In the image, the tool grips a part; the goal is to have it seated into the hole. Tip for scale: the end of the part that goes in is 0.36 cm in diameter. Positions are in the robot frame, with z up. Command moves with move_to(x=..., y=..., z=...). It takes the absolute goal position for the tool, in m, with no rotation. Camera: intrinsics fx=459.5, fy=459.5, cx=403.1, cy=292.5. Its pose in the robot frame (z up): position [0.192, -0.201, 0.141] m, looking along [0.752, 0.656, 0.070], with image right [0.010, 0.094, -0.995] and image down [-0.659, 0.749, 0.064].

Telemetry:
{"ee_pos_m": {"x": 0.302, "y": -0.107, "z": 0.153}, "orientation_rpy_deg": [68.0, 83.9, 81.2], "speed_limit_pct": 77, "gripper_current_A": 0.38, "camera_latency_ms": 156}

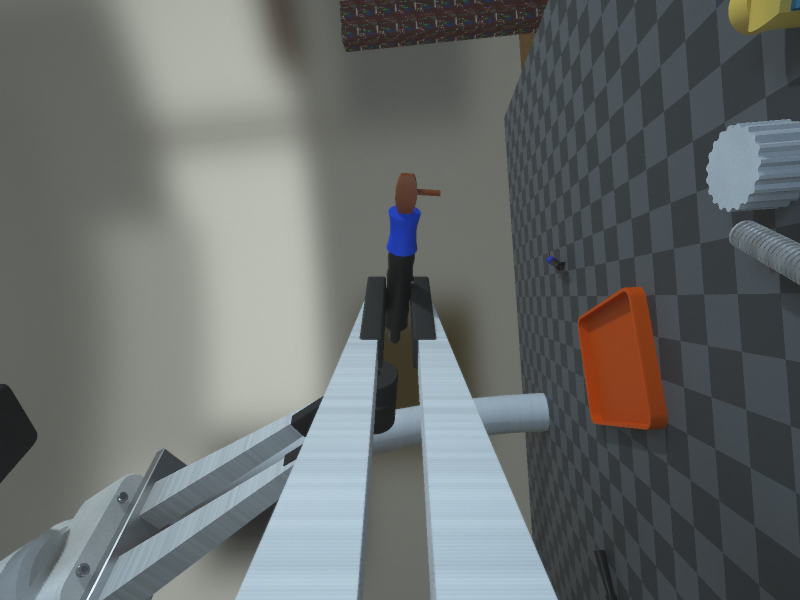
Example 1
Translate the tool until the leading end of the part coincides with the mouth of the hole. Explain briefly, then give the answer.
Now at {"x": 0.302, "y": -0.107, "z": 0.153}
Move by {"x": 0.005, "y": 0.022, "z": 0.010}
x: 0.302 + 0.005 = 0.307
y: -0.107 + 0.022 = -0.085
z: 0.153 + 0.010 = 0.163
Answer: move_to(x=0.307, y=-0.085, z=0.163)

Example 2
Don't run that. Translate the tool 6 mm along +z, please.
move_to(x=0.302, y=-0.107, z=0.159)
